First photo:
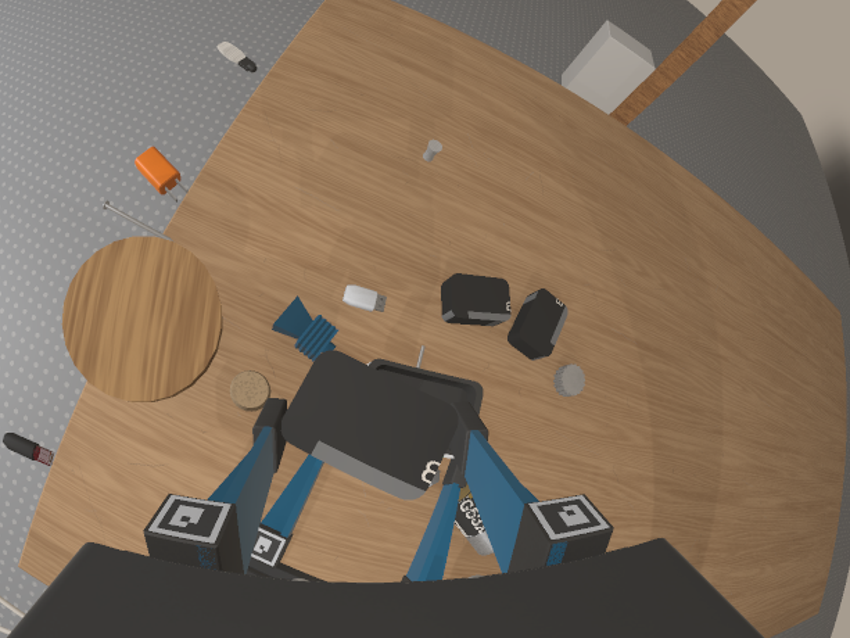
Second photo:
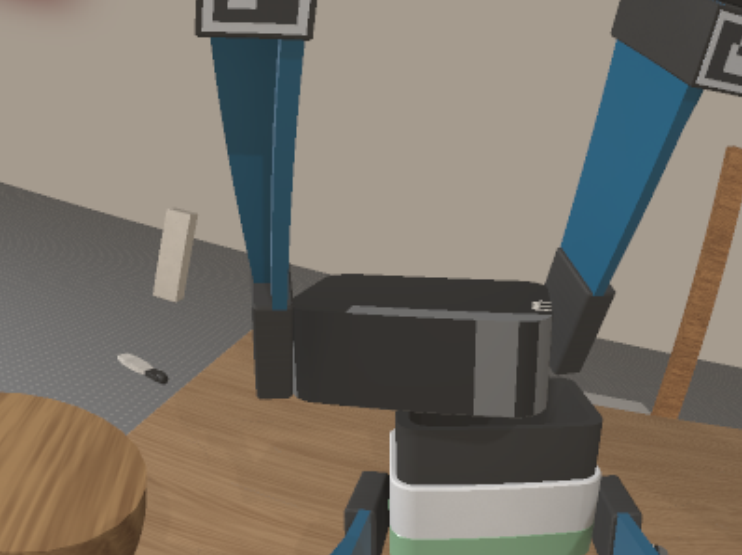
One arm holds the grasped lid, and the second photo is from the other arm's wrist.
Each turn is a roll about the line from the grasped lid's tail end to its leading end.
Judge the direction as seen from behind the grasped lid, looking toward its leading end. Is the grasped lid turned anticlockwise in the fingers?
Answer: no

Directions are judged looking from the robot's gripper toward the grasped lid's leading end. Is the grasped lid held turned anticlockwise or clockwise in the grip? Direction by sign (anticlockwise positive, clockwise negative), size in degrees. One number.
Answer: -26

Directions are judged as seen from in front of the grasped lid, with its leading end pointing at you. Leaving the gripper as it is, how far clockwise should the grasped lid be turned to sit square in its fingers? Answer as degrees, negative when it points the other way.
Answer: 26
